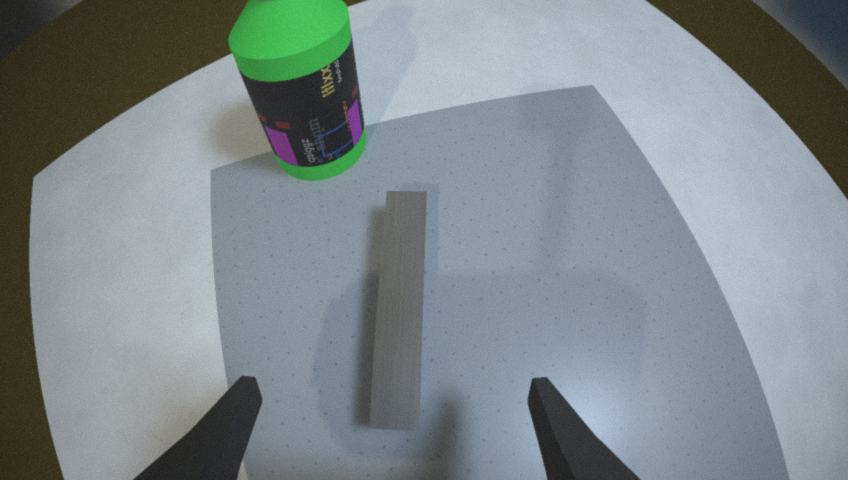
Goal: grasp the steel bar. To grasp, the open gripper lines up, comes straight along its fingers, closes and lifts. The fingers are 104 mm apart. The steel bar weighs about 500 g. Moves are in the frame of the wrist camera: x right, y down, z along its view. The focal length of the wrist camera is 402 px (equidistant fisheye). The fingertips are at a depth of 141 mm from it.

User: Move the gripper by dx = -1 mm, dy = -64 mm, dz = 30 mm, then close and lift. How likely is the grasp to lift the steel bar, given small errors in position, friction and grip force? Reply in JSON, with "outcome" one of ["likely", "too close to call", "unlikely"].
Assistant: {"outcome": "unlikely"}

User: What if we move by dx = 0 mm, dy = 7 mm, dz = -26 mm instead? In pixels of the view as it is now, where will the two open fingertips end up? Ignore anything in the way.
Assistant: (232, 431) and (547, 435)

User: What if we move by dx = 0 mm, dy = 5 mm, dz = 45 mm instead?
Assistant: (294, 367) and (506, 367)
